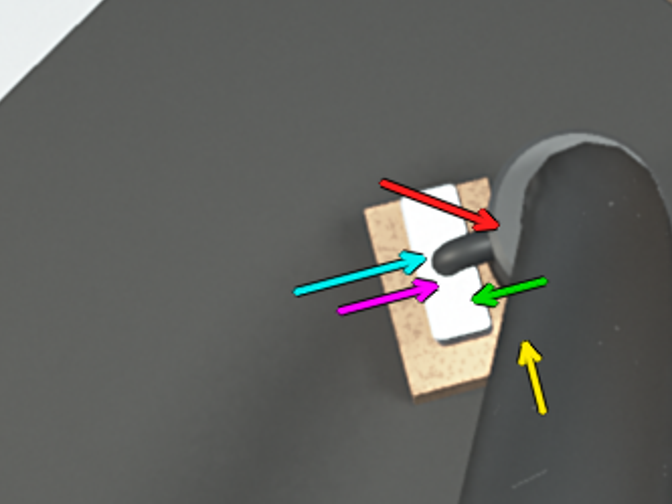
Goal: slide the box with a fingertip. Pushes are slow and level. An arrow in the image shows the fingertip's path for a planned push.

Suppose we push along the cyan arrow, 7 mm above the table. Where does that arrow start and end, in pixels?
From (296, 291) to (421, 258)

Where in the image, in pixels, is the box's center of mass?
(449, 296)

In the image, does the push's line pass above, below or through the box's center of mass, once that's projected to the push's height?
Above it

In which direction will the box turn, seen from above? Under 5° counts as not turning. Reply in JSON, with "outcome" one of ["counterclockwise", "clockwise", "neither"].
{"outcome": "clockwise"}
